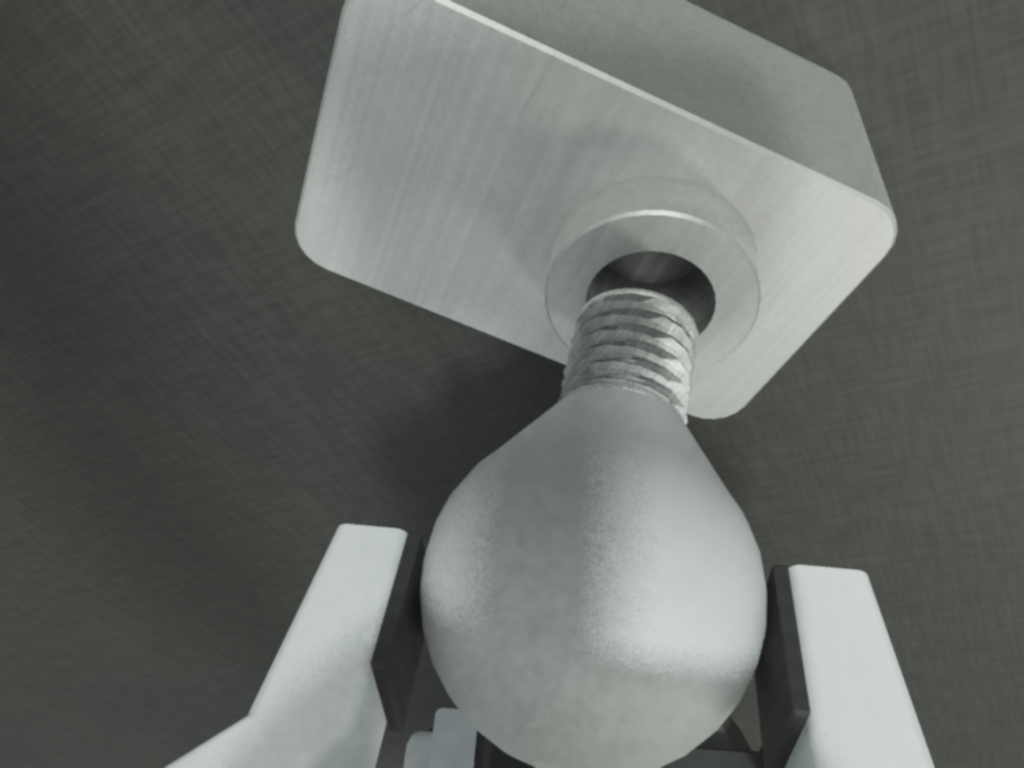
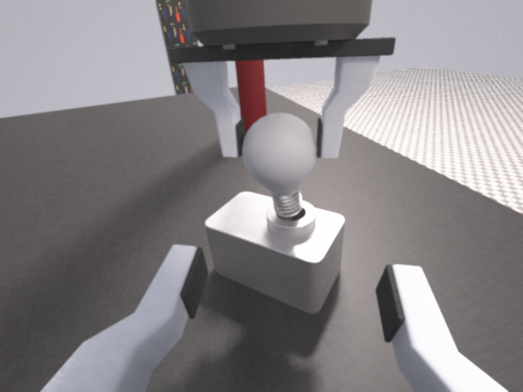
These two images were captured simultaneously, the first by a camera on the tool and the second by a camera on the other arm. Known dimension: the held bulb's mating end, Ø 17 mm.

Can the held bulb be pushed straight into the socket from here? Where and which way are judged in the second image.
Not yet. Tilt the held bulb's back end 5 degrees to the right and 9 degrees further from the camera, pivoting on its leading end. Shift the held bulb 0.0016 m to the right and 0.0010 m further from the camera. Then slide it straight in.
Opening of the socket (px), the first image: (649, 304)
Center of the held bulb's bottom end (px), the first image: (636, 327)
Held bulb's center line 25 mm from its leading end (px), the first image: (609, 483)
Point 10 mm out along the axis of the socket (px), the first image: (647, 351)
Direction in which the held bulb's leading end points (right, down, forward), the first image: [0.22, -0.79, 0.57]
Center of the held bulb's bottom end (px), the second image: (288, 207)
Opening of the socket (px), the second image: (291, 212)
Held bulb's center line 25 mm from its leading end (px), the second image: (282, 173)
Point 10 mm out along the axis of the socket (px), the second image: (290, 197)
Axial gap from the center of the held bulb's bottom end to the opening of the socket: 0.0038 m
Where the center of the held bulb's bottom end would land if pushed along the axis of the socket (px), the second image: (288, 213)
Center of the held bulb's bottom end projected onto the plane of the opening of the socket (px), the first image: (638, 309)
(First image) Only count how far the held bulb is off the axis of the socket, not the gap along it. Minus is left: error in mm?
-1.6 mm
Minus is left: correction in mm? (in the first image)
1.6 mm
